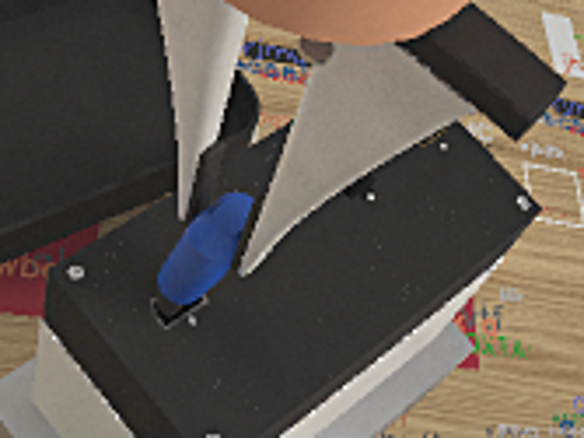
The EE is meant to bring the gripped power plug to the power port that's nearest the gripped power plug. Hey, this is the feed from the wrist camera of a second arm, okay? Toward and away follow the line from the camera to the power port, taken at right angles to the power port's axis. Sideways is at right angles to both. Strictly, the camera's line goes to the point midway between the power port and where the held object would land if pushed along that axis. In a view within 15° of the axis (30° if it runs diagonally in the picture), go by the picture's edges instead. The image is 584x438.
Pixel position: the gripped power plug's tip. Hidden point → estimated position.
(176, 294)
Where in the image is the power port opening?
(176, 302)
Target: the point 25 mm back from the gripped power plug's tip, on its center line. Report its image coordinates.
(202, 258)
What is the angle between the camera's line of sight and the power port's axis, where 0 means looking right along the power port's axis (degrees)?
29
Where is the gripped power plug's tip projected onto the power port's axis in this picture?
(178, 297)
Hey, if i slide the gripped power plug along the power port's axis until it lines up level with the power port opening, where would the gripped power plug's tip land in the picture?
(174, 299)
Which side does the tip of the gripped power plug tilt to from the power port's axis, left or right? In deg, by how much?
7 degrees left
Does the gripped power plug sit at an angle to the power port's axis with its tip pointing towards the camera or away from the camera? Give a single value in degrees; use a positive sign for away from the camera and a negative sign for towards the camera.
4
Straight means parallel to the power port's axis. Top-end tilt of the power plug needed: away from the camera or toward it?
The top end needs tilting 4° away from the camera.
